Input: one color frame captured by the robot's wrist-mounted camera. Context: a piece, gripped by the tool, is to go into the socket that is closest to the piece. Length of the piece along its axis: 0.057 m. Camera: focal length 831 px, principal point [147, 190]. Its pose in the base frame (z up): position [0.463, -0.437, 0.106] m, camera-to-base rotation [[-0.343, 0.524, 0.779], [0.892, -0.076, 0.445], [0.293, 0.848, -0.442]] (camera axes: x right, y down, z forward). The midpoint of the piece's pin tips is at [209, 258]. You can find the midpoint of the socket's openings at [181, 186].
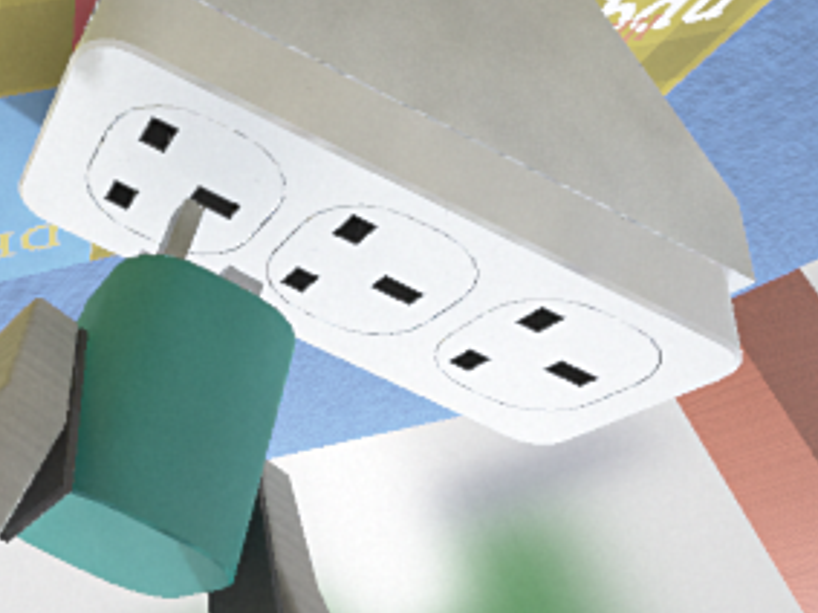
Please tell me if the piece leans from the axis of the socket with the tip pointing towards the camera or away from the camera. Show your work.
If it were straight, the piece would be seen about 55° from end-on
It's seen about 57° from end-on
Its tail end leans 57 - 55 = 2° away from the camera, so its tip points towards the camera
Answer: towards
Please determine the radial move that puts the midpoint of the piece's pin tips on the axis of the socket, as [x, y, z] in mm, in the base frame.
[-0.8, -8.1, -5.7]
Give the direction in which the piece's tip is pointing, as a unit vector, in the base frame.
[-0.05, 0.61, -0.79]
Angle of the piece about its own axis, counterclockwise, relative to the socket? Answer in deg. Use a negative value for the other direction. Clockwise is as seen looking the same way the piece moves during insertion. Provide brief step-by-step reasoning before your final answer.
Across its tip, its midline runs from [157, 230] to [259, 285]
Matched to the socket, that would run from [156, 231] to [260, 285]
So it's rolled about 2° clockwise
Answer: -2
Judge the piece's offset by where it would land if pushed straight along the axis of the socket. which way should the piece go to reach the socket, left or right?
left
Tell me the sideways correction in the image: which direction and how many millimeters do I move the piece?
Left, 9.5 mm
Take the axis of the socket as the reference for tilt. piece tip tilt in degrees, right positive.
3
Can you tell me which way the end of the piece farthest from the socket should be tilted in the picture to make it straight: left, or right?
Right
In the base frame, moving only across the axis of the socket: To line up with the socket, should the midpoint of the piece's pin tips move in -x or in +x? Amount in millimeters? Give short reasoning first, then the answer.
Move right ≈ -9.5 mm, along [-0.22, 0.80, 0.56]
Move away from the camera ≈ -3.0 mm, along [0.98, 0.18, 0.13]
x: -9.5 × -0.22 + -3.0 × 0.98 = -0.8 mm
Answer: 0.8 mm -x
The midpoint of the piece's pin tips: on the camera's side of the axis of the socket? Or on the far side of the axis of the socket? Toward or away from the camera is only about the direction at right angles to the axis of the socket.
far side
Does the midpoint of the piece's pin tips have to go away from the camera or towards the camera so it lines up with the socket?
towards
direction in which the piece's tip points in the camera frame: [0.33, -0.74, 0.59]
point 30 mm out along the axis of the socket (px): [138, 310]
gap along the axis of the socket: 12.5 mm
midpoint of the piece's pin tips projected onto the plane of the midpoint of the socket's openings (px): [223, 210]
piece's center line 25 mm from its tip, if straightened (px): [176, 370]
